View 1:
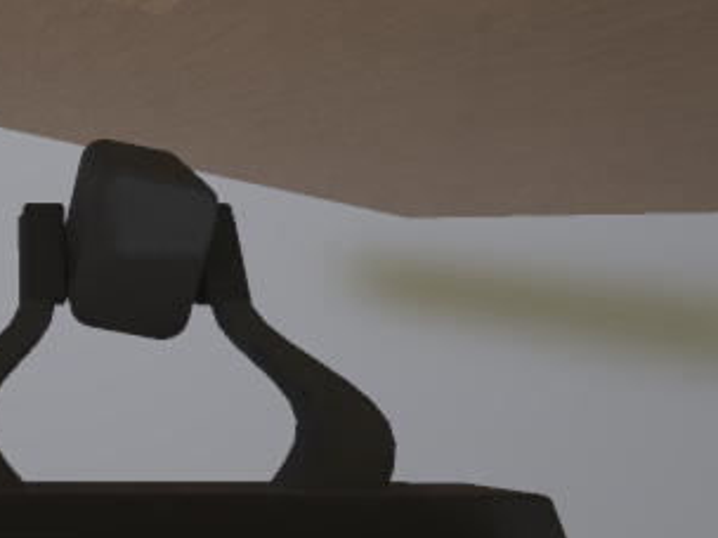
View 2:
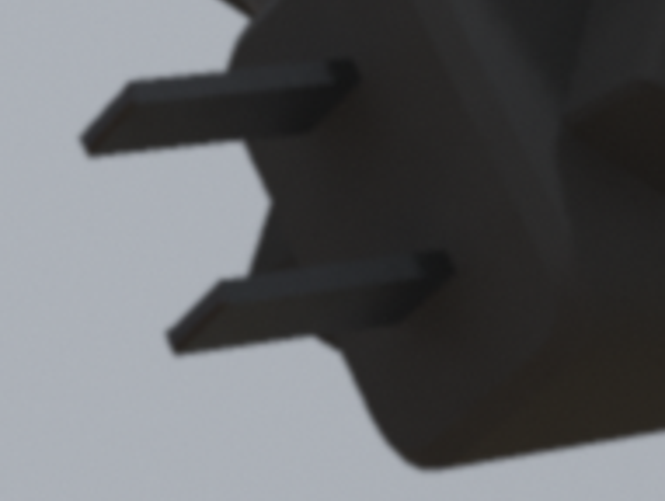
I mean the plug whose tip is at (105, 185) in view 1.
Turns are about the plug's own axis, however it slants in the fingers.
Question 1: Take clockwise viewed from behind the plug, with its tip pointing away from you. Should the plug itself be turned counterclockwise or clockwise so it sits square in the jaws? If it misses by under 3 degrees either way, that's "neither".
Counterclockwise
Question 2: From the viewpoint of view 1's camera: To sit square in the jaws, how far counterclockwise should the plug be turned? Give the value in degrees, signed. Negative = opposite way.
11
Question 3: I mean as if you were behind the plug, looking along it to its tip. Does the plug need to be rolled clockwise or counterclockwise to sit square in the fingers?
Counterclockwise
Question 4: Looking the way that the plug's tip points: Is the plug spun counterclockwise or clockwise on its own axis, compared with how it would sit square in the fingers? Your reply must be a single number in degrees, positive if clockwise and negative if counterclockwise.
11
